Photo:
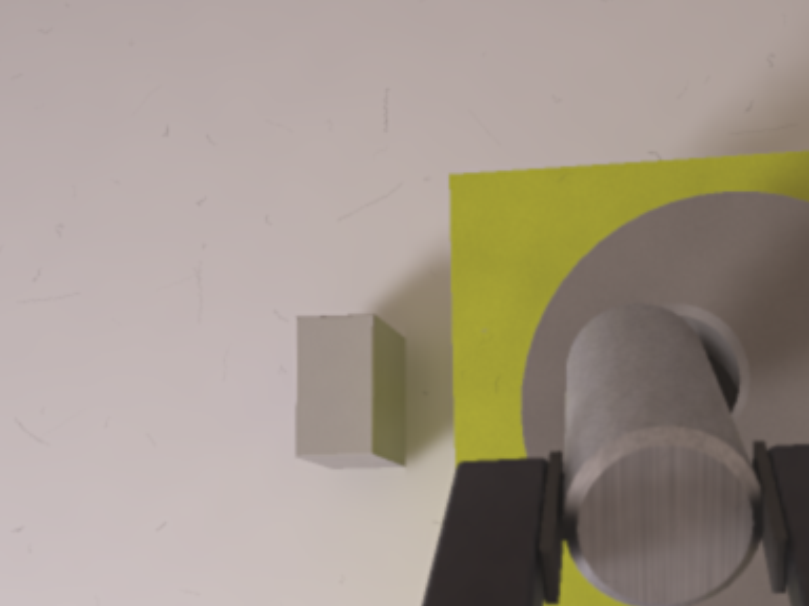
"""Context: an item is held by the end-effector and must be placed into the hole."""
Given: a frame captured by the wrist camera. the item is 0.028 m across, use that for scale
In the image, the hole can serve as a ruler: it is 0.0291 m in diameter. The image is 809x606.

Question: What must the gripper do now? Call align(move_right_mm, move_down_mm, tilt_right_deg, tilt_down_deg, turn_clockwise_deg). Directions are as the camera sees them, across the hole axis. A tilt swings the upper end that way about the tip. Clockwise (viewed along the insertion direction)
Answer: align(6.3, -1.2, -7, -29, 0)
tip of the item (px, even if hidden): (636, 369)
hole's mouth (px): (672, 379)
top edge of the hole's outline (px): (672, 312)
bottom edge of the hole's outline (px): (672, 446)
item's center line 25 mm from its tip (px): (644, 410)
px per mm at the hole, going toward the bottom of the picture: 4.6
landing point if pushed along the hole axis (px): (643, 384)
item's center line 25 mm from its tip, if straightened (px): (624, 340)
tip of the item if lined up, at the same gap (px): (668, 363)
